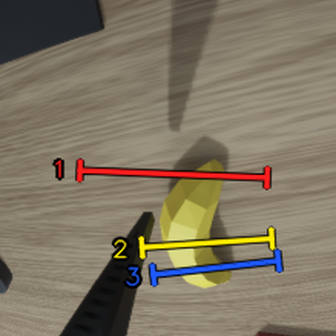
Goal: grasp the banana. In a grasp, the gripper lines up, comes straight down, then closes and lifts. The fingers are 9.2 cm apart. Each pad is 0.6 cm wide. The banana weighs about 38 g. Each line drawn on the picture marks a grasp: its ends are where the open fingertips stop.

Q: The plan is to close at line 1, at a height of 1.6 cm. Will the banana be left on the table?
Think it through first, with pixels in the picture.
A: Open fingertips: (79, 170) and (267, 177)
Way in: clear.
Between the pads: nothing. They close 0.7 cm to the side of it.
Answer: Yes
